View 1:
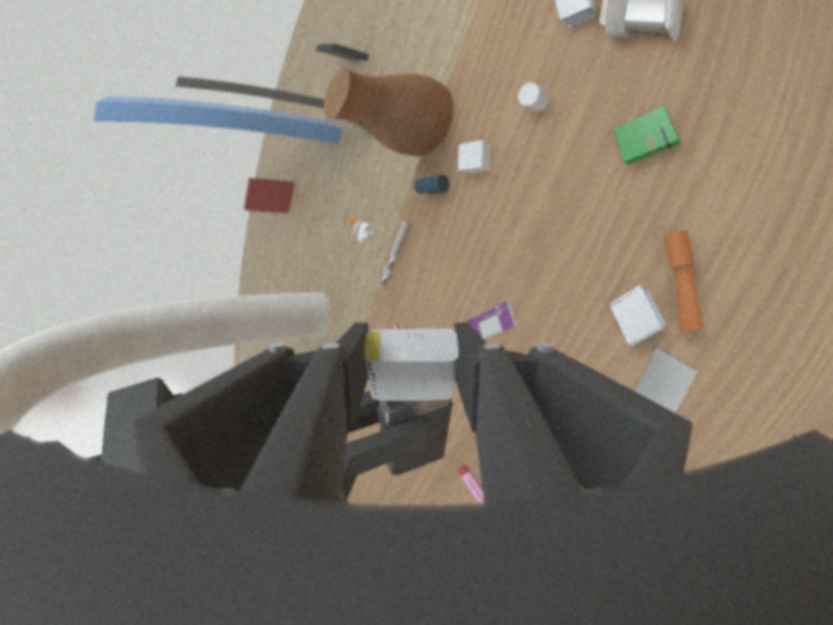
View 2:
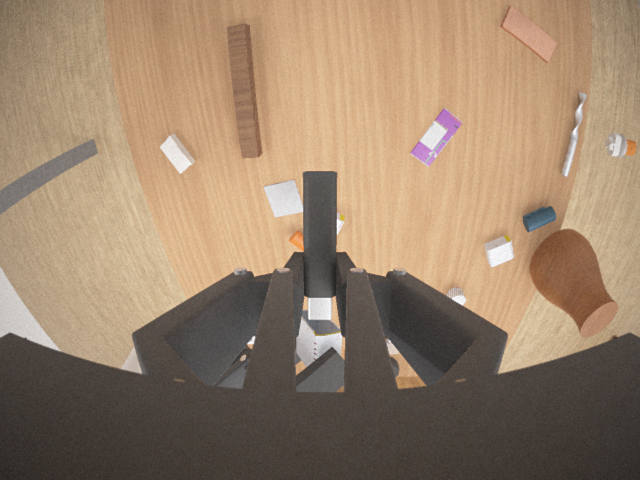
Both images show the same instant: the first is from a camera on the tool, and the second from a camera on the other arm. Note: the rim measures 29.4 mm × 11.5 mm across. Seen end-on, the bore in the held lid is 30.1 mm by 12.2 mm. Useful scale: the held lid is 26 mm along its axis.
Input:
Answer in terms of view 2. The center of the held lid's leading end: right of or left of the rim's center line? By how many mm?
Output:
left, 1.0 mm

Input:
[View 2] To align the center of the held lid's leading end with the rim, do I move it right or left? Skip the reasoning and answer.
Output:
right

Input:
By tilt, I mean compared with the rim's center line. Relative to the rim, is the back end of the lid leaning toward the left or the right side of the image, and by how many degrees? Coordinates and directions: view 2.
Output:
Toward the left side, 2 degrees

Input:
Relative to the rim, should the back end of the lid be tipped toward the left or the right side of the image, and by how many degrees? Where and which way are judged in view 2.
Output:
Toward the right side, 2 degrees

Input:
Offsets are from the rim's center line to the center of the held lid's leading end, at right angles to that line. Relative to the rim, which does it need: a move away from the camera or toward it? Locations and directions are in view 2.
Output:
away

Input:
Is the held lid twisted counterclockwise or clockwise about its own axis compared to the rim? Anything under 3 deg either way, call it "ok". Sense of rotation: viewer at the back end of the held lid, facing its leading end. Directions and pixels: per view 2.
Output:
clockwise

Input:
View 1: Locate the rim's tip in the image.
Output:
[415, 391]

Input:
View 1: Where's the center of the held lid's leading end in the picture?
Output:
[411, 385]

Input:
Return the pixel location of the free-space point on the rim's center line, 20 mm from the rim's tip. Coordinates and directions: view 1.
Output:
[415, 362]

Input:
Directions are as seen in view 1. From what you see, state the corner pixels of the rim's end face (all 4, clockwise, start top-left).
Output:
[377, 392], [440, 370], [452, 390], [387, 413]

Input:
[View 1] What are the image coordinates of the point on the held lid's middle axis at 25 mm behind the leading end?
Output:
[411, 346]

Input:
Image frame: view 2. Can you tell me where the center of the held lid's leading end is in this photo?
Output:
[318, 320]

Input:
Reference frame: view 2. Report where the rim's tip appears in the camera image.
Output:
[319, 307]

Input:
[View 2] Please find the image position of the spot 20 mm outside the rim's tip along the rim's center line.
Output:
[319, 340]

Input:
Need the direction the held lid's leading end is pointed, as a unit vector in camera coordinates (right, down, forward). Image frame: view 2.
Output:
[0.03, -0.99, -0.16]

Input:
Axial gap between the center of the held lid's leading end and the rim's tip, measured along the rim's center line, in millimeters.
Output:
7.0 mm

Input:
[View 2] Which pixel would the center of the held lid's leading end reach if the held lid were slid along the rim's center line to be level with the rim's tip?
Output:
[318, 308]

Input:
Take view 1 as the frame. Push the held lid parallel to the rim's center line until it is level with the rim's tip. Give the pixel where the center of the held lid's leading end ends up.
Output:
[412, 394]
